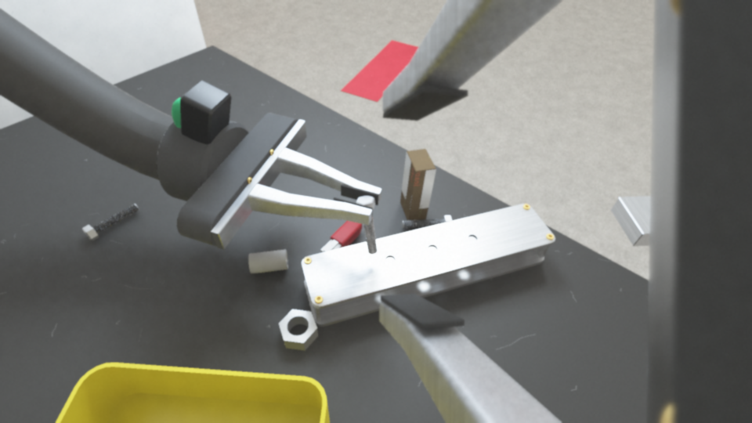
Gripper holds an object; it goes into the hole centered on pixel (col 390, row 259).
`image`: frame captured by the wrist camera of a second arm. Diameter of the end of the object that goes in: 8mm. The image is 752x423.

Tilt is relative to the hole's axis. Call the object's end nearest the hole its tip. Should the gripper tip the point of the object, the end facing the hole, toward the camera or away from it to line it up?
Away from it

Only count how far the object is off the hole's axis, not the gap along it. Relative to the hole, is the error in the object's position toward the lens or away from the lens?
Toward the lens

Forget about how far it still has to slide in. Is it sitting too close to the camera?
Yes

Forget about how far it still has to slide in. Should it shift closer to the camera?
No

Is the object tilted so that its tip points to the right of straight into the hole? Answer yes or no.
yes

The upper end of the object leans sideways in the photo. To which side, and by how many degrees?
Left, 11°

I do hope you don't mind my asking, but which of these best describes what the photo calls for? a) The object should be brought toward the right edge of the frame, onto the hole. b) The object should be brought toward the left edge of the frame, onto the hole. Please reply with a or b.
a

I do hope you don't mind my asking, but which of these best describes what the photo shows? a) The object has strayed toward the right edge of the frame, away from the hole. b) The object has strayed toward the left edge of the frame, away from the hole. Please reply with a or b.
b
